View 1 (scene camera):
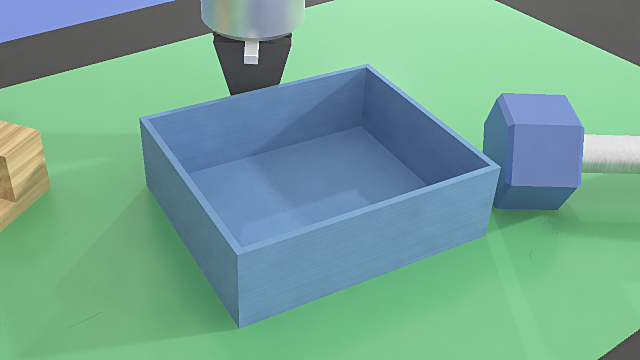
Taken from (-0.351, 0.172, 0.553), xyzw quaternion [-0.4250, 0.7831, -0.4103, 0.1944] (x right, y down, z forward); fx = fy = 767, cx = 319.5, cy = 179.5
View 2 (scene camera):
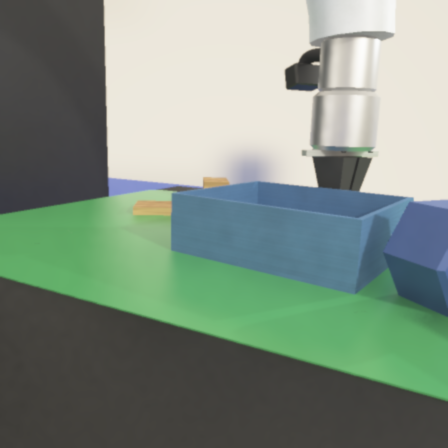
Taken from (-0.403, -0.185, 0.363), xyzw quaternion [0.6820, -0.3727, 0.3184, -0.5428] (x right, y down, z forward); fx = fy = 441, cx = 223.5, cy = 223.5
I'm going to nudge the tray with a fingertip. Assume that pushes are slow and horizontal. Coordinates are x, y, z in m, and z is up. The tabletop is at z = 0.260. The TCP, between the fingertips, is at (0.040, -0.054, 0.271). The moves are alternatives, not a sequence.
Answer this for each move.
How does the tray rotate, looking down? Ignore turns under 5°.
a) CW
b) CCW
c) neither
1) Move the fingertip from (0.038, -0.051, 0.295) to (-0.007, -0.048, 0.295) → c
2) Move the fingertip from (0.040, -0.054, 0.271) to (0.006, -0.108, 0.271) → a
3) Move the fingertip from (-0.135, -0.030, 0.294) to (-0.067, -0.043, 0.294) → c
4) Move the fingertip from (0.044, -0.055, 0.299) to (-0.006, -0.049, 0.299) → c
